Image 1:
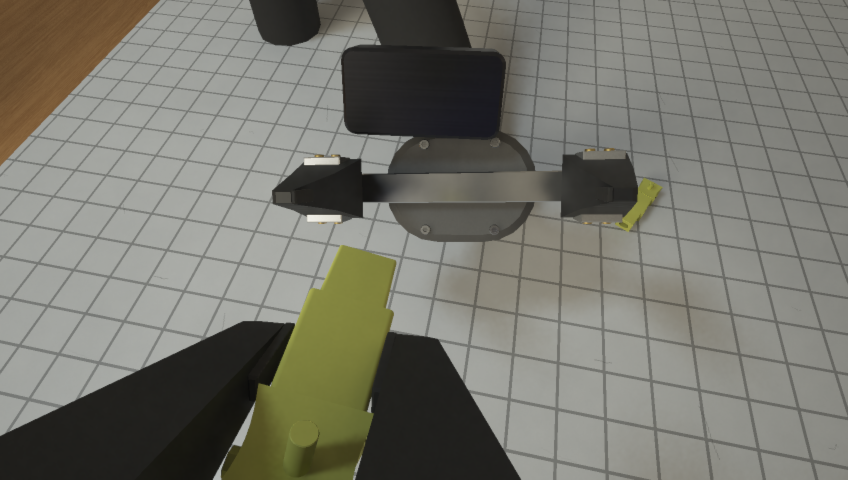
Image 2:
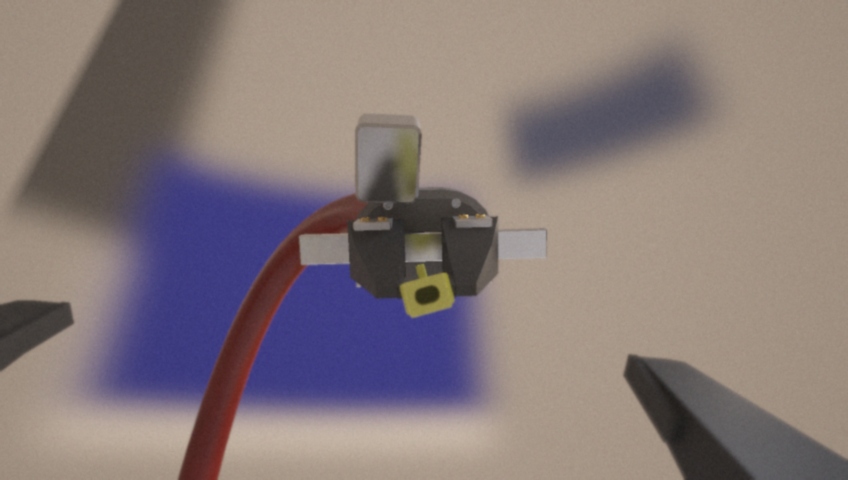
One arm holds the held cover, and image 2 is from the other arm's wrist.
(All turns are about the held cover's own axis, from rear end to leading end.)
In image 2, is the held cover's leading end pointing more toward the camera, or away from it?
Toward
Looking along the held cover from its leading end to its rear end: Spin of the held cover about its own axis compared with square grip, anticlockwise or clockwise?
Anticlockwise
